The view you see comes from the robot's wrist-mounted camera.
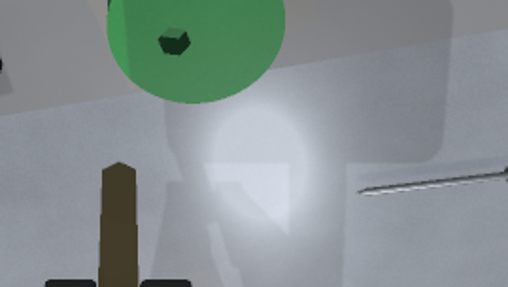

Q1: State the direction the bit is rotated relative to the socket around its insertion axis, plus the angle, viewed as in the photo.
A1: clockwise, 22.1°

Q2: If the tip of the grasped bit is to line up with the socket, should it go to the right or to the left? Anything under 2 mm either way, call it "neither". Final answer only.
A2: Right

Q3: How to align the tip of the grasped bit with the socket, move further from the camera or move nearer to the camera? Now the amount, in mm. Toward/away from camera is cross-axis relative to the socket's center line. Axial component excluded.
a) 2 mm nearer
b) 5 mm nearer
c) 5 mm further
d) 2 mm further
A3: b
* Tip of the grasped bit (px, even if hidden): (119, 176)
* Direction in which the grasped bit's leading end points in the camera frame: [-0.02, -0.49, 0.87]
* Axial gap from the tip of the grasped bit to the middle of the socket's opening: 44 mm
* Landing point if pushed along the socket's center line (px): (122, 63)
